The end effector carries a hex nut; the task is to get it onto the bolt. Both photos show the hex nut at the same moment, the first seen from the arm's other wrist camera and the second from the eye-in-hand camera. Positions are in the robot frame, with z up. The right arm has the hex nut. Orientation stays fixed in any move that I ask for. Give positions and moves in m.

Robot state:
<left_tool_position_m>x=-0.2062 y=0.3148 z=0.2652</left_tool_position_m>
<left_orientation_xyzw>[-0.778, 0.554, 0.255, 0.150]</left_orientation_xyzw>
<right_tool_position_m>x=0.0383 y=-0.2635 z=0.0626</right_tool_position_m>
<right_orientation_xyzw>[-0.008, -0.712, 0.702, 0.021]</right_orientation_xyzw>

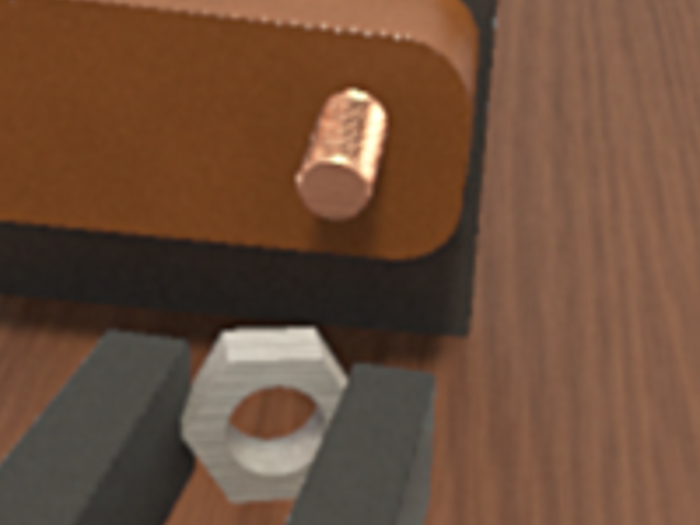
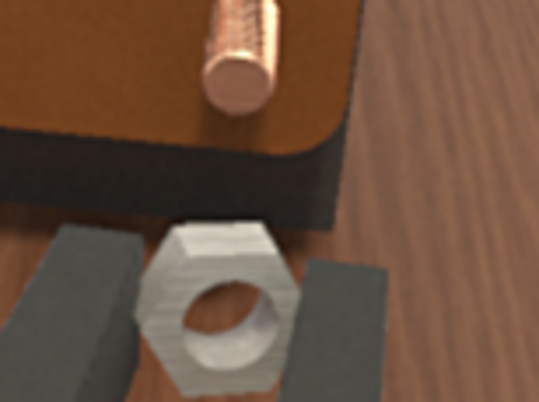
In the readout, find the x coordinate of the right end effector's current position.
0.0383
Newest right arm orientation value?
[-0.008, -0.712, 0.702, 0.021]
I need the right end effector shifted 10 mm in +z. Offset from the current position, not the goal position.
x=0.0000 y=0.0000 z=0.0100
